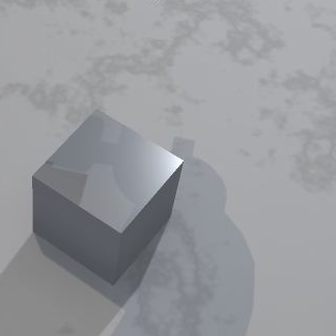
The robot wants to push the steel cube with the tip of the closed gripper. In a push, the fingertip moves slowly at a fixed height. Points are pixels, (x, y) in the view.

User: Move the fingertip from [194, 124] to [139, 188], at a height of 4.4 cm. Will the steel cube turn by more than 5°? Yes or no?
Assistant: Yes
